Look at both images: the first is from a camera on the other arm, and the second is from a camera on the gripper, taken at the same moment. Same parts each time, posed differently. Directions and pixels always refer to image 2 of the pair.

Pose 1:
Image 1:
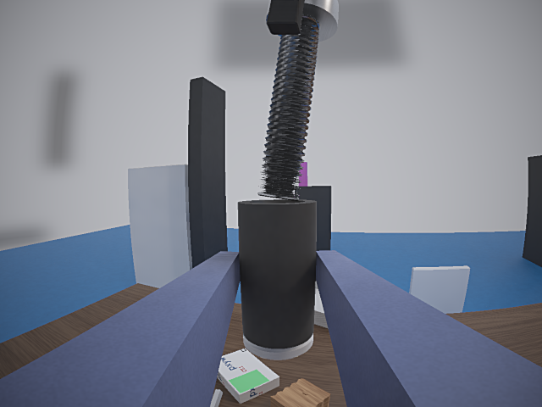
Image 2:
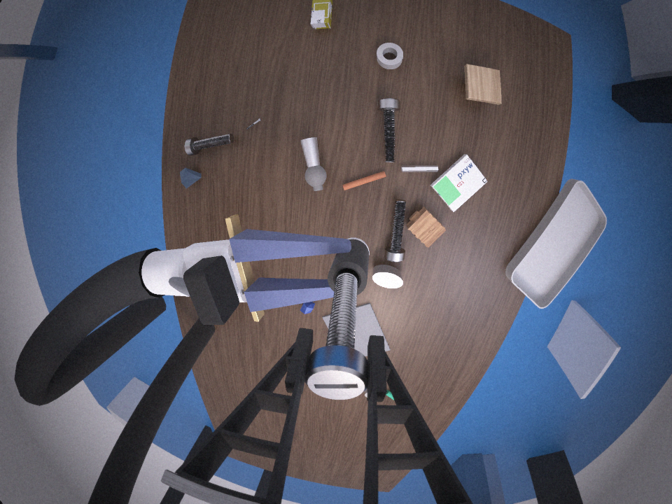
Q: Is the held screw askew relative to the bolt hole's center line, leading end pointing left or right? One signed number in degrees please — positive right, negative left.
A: -4
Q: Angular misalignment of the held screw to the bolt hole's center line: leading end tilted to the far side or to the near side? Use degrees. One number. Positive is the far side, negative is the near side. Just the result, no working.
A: -8

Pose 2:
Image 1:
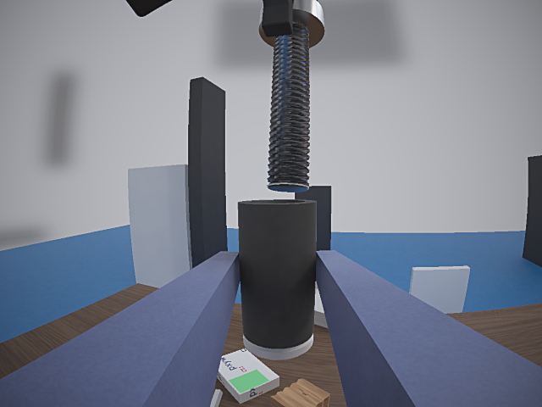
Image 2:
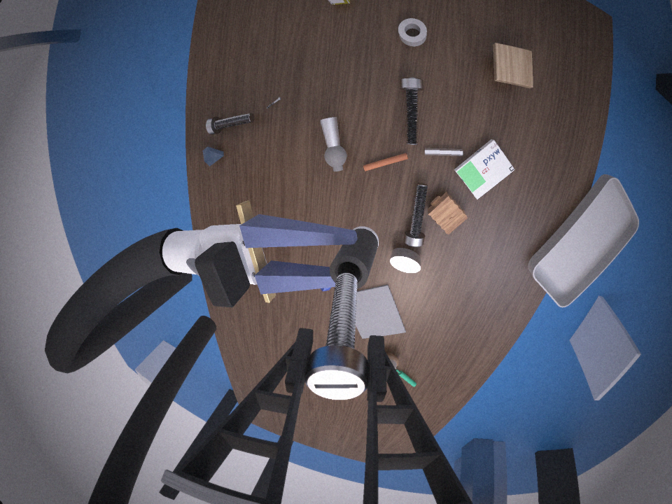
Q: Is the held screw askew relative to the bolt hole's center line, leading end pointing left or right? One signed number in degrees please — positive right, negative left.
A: -11
